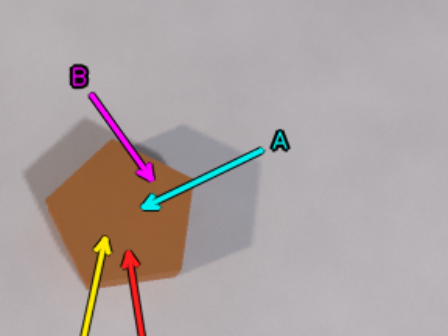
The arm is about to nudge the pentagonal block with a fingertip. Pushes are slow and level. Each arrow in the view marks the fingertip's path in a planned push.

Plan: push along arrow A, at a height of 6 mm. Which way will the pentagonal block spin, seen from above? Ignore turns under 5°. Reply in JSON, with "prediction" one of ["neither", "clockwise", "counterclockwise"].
{"prediction": "neither"}
